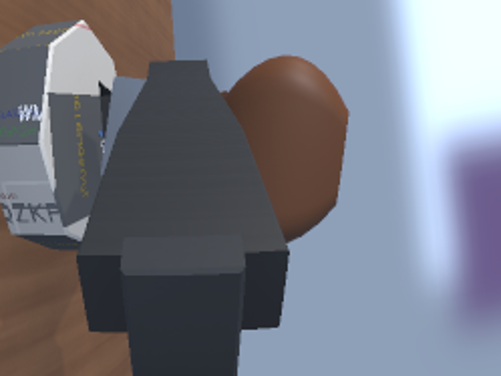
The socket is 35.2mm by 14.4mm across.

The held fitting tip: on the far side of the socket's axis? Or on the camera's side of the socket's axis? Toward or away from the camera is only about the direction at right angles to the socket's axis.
Camera's side

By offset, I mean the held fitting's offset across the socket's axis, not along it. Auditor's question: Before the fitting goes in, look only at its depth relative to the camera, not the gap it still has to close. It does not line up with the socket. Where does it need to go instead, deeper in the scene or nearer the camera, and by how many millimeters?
Deeper in the scene, 16 mm

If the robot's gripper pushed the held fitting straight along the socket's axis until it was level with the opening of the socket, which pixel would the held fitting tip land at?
[94, 128]

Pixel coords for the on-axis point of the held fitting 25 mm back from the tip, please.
[187, 138]

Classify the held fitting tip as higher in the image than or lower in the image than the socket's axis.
Higher

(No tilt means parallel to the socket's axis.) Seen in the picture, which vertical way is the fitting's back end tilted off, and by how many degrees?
Down, 13°

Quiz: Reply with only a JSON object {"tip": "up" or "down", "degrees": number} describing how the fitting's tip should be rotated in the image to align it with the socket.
{"tip": "down", "degrees": 13}

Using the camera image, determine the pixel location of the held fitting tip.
[114, 126]

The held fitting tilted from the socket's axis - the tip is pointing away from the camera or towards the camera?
Away

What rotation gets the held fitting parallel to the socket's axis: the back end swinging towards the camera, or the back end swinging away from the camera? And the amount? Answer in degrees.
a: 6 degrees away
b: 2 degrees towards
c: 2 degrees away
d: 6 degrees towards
a

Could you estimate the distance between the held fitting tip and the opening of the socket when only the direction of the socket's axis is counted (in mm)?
7

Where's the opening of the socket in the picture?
[110, 132]
